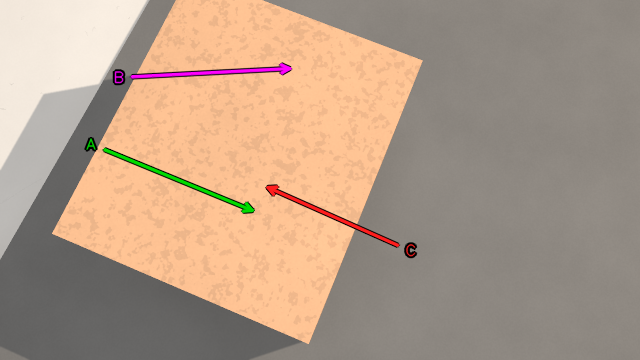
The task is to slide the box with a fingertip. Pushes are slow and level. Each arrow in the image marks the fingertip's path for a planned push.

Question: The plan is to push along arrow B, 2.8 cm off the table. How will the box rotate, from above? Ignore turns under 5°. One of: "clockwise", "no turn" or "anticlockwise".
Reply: clockwise
